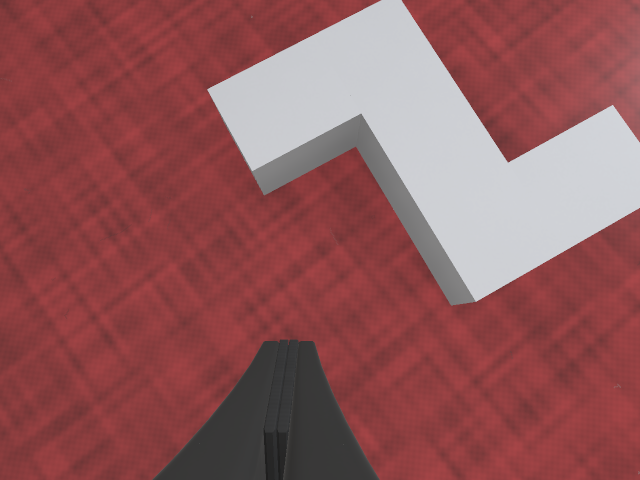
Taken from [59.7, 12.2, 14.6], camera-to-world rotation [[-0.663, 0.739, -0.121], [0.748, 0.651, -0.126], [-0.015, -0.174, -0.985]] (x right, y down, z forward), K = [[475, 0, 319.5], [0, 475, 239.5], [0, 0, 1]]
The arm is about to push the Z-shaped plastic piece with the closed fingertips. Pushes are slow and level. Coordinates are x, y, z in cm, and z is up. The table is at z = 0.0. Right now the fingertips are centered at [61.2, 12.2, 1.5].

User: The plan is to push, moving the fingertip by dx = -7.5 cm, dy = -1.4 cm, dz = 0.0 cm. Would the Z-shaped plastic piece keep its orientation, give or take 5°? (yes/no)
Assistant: yes

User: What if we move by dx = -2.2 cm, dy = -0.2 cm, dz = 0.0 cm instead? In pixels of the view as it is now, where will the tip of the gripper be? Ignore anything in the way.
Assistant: [337, 298]

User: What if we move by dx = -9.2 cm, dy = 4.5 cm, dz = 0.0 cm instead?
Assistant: [630, 223]

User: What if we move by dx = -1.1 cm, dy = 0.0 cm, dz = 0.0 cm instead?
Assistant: [317, 335]

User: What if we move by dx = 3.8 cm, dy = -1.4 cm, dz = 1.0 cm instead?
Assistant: [137, 449]

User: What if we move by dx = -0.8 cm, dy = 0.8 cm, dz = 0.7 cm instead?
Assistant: [331, 364]
